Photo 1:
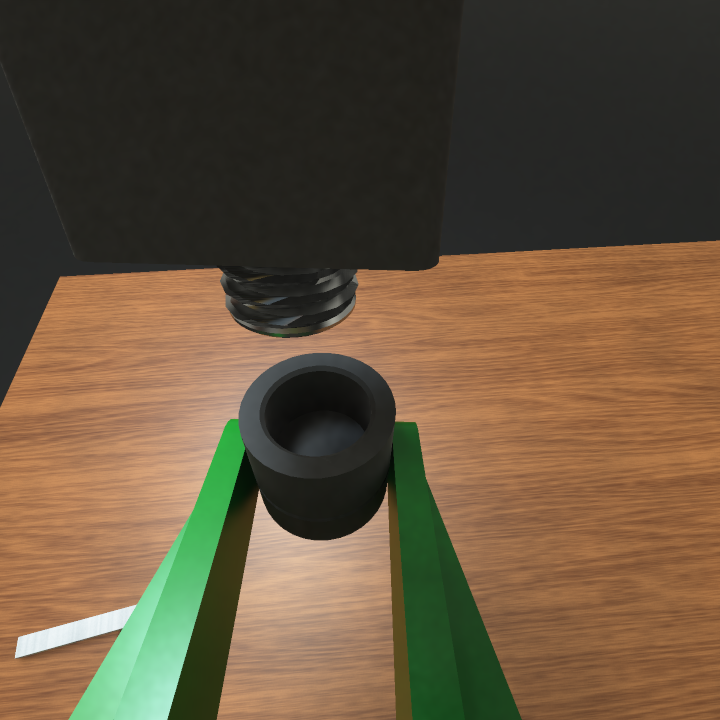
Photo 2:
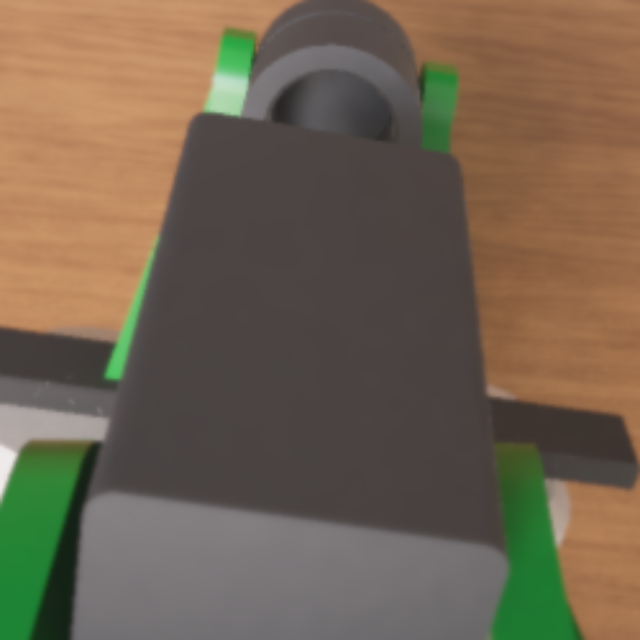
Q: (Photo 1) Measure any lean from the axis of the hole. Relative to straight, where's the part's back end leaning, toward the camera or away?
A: It's leaning away from the camera.
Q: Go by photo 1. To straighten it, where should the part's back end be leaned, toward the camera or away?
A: It should be leaned toward the camera.
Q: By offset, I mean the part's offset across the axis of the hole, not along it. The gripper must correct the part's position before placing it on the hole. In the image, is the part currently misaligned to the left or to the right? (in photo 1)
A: To the left
